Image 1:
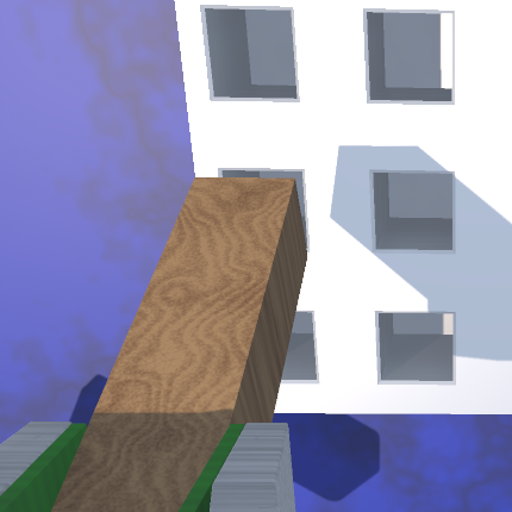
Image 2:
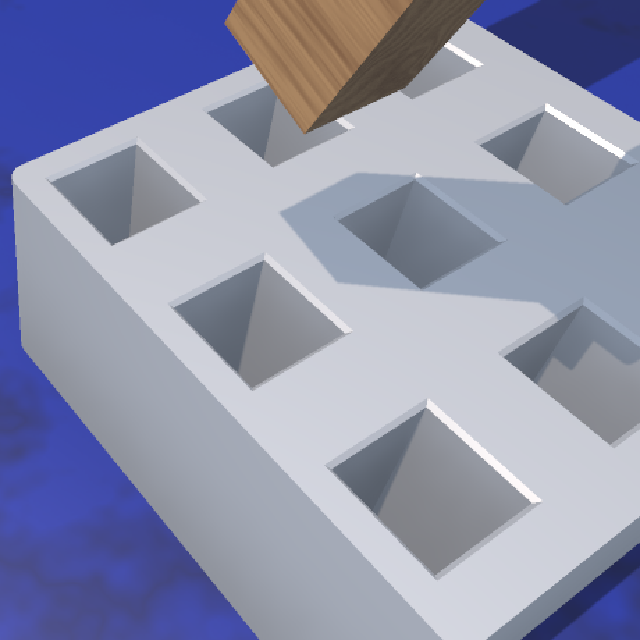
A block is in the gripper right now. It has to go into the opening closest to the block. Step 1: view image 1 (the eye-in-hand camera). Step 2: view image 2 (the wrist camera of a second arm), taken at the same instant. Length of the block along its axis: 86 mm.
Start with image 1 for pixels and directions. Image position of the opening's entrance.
(264, 210)

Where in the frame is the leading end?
(254, 216)

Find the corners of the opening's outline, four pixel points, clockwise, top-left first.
(220, 170), (301, 172), (307, 249), (229, 248)

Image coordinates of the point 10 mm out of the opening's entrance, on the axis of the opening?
(255, 219)

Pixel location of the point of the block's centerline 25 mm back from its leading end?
(231, 288)

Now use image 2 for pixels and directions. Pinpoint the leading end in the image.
(313, 59)

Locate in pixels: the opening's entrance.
(259, 317)

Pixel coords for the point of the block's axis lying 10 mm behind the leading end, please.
(345, 15)

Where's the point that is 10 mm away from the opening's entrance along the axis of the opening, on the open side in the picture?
(268, 279)

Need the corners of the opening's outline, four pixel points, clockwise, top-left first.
(174, 304), (264, 256), (346, 330), (252, 384)

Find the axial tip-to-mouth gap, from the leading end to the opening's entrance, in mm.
44.7

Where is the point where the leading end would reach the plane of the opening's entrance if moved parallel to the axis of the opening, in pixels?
(264, 264)

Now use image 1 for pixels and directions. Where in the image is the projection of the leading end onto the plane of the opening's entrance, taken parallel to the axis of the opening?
(296, 177)

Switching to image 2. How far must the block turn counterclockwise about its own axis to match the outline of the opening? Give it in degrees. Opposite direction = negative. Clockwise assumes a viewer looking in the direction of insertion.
0

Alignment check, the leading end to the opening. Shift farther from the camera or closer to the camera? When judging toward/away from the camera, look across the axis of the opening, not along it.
Closer

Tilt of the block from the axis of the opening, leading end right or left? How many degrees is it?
17° left

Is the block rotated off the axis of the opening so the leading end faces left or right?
Left

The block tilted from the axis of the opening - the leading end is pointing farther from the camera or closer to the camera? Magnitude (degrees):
13° farther

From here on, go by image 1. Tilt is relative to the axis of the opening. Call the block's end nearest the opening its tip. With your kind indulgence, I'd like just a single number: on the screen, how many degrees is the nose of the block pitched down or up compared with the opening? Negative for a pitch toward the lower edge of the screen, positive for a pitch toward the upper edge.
+21°
